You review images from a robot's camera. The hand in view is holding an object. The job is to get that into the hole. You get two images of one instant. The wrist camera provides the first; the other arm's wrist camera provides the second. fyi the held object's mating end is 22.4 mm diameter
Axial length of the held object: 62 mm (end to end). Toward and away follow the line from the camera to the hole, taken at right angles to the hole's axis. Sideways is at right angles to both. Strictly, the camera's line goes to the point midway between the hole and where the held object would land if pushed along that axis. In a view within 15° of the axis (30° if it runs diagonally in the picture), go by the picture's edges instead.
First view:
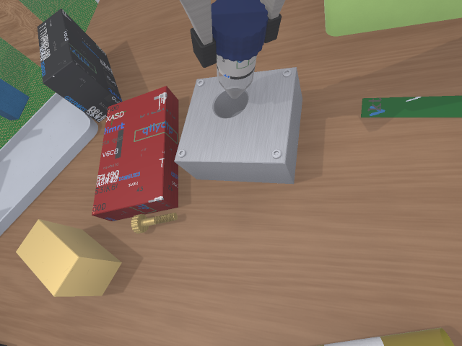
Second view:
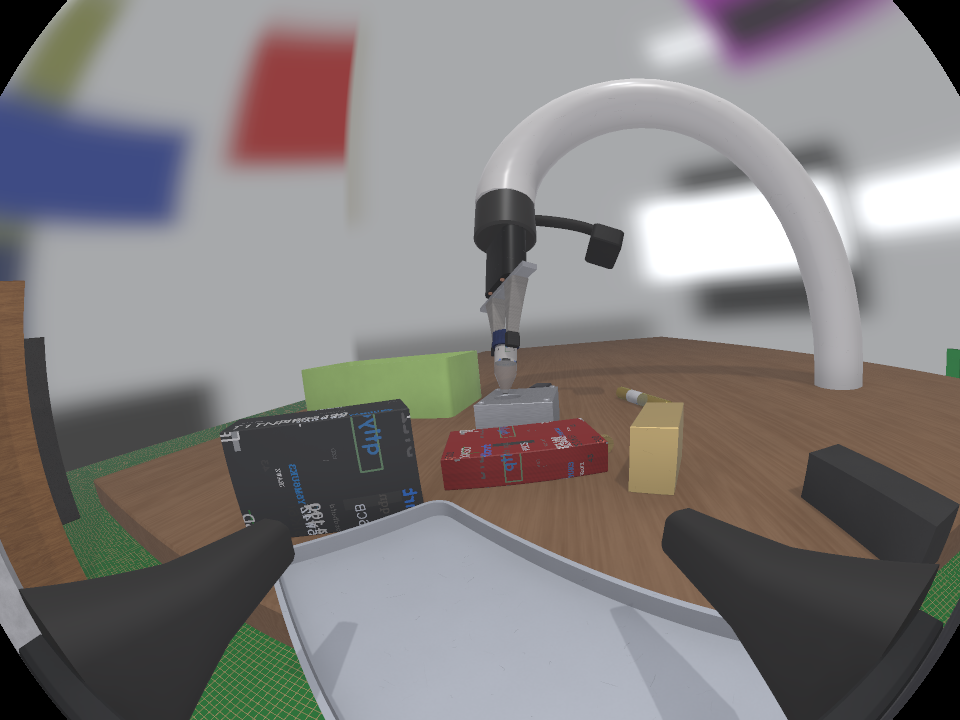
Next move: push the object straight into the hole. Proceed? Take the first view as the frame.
Not yet. Swing the object's back end 17° left and 13° away from the camera, pivoting on its tip. Shift the object 4.7 mm left. Then guide it straight in.
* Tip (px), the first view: (234, 95)
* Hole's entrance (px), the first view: (230, 101)
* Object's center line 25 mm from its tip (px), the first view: (235, 70)
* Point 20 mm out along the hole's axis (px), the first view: (218, 82)
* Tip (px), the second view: (505, 393)
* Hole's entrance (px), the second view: (507, 396)
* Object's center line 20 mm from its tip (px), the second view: (505, 373)
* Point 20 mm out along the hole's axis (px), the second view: (505, 376)
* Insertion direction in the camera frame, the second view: [0.10, 0.99, 0.07]
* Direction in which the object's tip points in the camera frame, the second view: [-0.03, 0.96, -0.28]
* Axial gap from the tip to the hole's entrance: 2.7 mm
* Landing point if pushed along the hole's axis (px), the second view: (505, 396)
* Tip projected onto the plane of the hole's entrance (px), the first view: (235, 97)
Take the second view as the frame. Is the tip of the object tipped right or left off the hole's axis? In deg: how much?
6° left
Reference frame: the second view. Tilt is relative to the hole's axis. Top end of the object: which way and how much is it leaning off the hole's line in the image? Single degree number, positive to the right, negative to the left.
6°
